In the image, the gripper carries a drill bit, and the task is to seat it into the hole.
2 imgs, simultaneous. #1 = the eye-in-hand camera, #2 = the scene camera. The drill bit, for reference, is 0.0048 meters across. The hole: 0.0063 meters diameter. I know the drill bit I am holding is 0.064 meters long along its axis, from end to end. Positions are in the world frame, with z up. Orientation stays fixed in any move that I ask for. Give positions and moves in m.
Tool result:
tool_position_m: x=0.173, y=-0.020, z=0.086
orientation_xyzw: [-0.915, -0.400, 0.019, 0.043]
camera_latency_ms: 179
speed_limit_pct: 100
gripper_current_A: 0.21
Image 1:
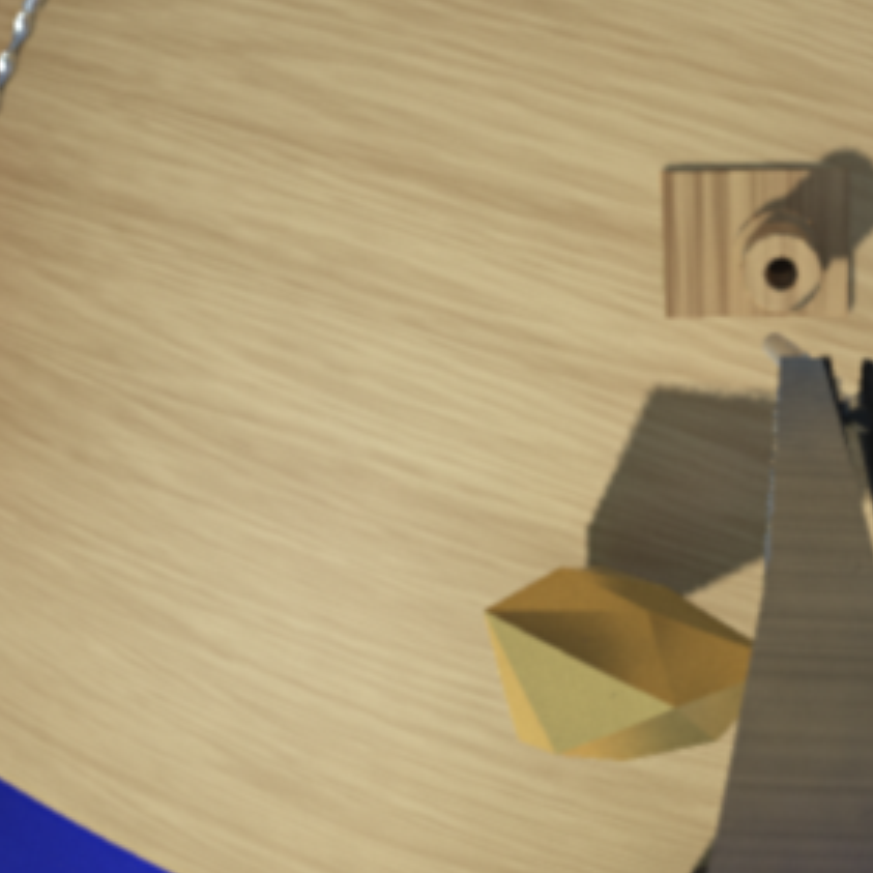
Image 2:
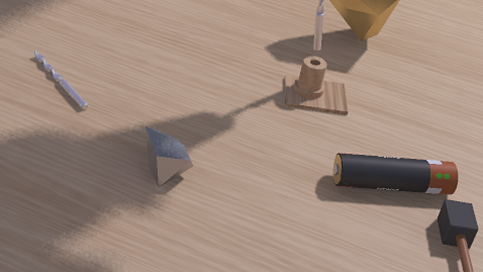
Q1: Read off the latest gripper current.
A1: 0.21 A
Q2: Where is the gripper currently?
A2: x=0.173, y=-0.020, z=0.086
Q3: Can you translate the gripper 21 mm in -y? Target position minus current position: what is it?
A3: x=0.000, y=-0.021, z=0.000
